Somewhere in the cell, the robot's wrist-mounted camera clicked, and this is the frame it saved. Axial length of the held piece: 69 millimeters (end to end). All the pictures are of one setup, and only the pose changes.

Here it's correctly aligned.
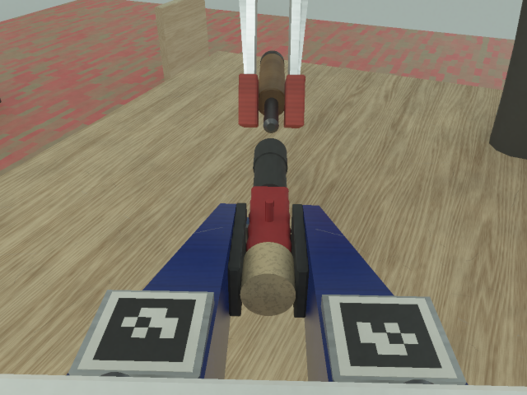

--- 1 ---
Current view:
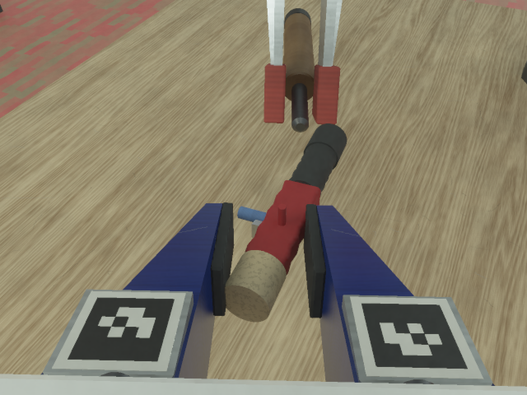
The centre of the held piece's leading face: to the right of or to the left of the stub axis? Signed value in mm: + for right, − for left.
9.5
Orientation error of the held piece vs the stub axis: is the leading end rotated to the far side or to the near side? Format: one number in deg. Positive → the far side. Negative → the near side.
4
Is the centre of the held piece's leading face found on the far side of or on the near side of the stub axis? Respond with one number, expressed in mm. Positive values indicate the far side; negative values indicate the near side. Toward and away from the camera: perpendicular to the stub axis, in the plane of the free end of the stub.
-1.7
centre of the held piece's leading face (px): [330, 138]
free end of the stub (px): [300, 127]

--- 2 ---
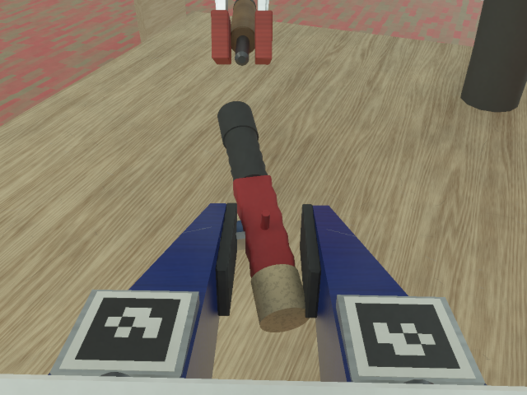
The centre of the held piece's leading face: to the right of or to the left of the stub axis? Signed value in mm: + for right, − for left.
-1.2
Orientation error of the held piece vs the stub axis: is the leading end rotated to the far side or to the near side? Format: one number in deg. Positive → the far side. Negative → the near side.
-15
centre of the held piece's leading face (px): [234, 114]
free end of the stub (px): [241, 59]
